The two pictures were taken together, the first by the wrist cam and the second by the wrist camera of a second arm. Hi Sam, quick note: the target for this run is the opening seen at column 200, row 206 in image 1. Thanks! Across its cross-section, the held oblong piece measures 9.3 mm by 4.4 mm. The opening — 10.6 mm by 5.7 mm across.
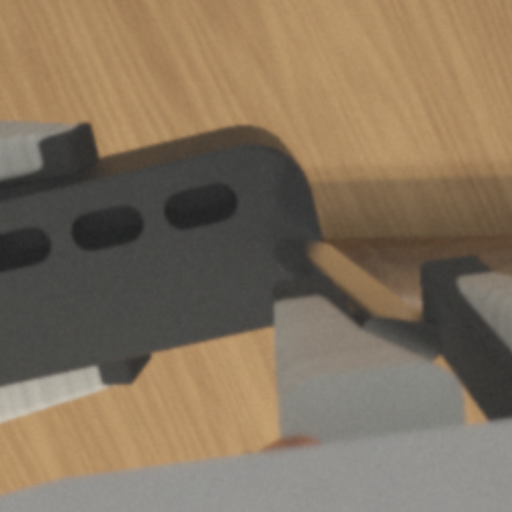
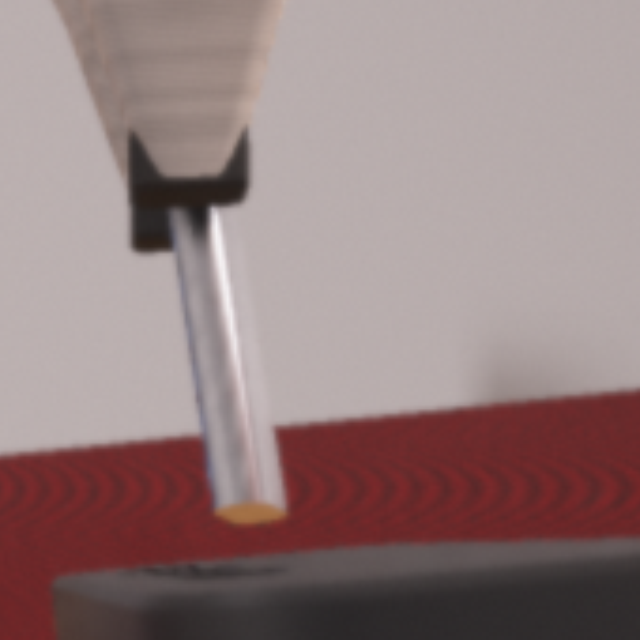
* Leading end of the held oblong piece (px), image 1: x=304, y=255
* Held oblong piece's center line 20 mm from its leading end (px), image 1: x=359, y=303
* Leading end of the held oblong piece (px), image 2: x=250, y=513
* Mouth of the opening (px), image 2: x=159, y=569
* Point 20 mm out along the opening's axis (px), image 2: x=125, y=289
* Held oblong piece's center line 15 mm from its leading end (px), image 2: x=222, y=330
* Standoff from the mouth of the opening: 3 mm
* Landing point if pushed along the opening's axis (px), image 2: x=256, y=556
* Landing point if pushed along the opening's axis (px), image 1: x=301, y=248

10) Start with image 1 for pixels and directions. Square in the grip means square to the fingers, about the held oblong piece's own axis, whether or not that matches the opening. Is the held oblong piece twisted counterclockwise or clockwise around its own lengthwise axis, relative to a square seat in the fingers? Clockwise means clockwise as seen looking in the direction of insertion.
Clockwise

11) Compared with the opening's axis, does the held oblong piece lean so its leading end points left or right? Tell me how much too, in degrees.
10° left

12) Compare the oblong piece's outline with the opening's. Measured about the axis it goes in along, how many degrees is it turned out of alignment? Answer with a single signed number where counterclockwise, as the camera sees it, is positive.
-25 degrees

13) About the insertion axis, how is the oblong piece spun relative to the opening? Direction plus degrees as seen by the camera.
CW 25°

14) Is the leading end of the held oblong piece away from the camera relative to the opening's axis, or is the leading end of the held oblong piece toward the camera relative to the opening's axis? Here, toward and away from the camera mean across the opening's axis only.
Away

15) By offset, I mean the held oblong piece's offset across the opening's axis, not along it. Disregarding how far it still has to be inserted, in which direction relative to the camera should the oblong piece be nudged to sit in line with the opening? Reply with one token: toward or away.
toward
